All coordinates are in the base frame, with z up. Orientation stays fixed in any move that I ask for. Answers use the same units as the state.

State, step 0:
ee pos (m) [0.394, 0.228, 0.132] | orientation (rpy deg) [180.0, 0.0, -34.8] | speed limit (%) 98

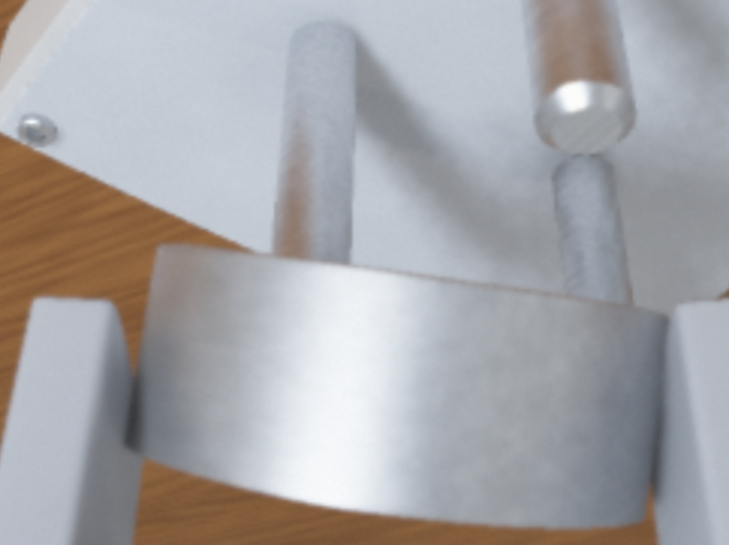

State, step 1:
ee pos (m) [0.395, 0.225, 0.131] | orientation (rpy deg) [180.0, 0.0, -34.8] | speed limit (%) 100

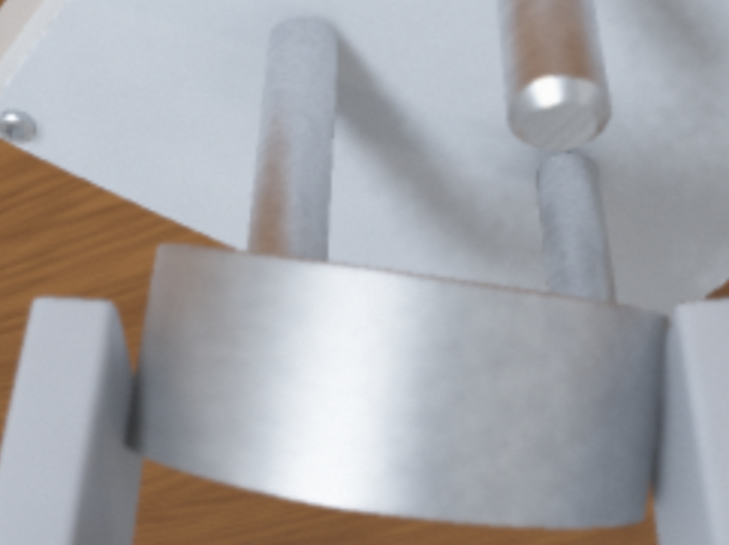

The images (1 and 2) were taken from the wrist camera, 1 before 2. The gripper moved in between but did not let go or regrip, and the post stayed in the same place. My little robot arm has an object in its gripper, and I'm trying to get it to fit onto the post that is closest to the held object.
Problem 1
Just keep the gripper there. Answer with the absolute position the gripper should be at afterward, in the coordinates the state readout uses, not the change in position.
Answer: [0.395, 0.225, 0.131]
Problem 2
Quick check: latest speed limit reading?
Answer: 100%
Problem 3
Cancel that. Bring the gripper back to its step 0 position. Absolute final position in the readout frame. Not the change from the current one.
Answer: [0.394, 0.228, 0.132]
